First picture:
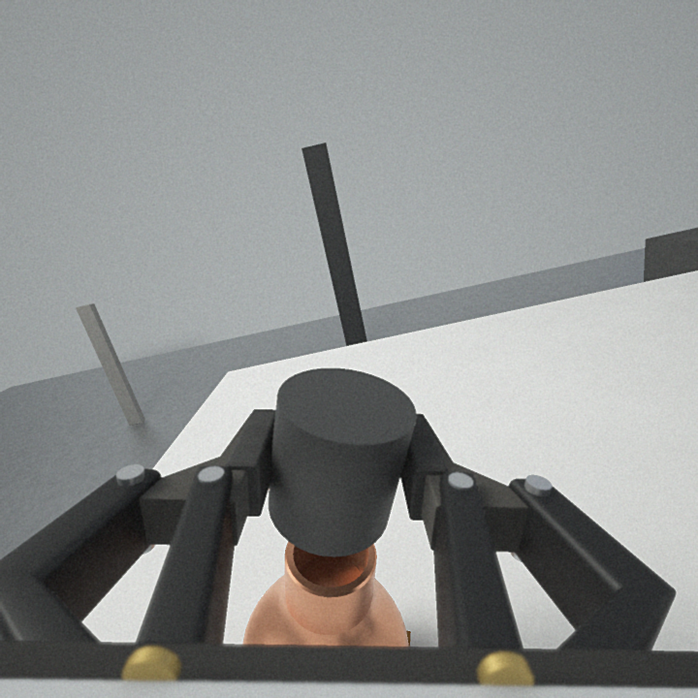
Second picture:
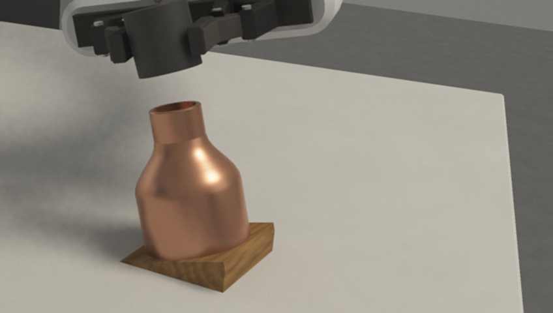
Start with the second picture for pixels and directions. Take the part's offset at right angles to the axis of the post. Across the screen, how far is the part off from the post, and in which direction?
1 mm to the right
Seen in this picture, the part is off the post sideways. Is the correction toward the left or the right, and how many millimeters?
Toward the left, 1 mm
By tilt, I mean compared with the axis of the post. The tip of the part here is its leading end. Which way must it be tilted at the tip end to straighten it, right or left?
left
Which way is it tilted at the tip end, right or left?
right
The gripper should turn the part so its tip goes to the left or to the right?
So the tip goes to the left.
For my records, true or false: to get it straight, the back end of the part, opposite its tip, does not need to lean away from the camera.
True
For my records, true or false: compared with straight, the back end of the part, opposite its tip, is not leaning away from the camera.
False
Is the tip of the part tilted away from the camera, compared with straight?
No
